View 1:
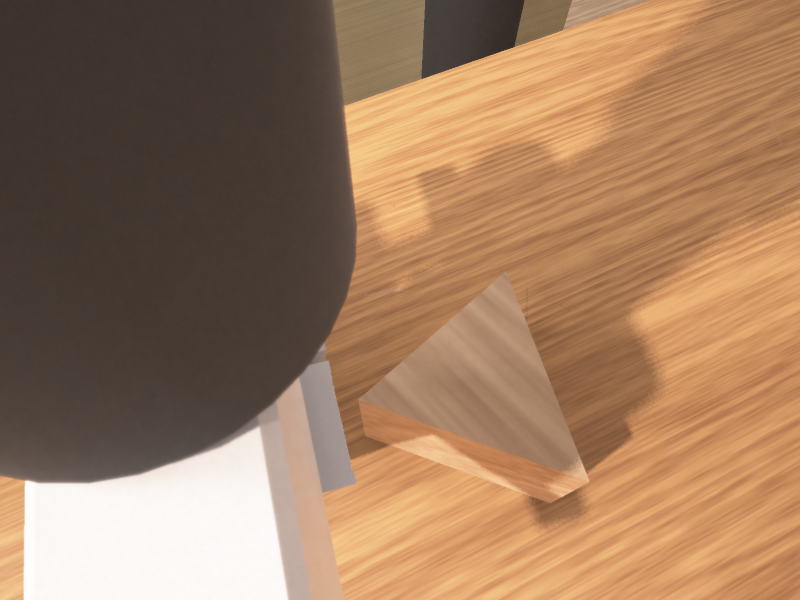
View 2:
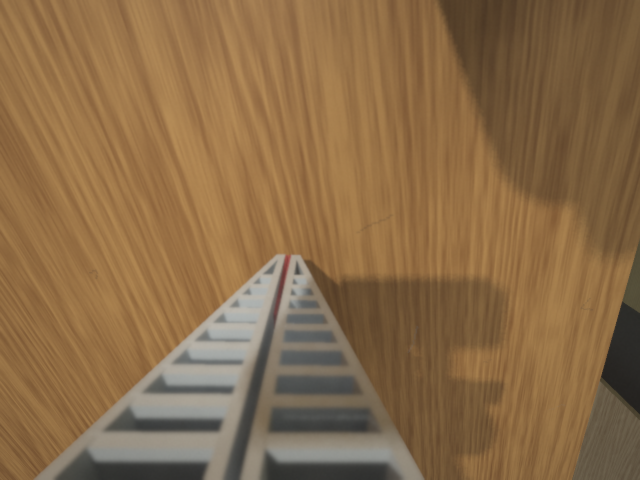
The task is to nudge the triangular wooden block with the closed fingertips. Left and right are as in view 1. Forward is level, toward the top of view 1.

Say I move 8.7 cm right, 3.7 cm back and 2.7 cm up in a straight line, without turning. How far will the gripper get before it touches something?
All the way
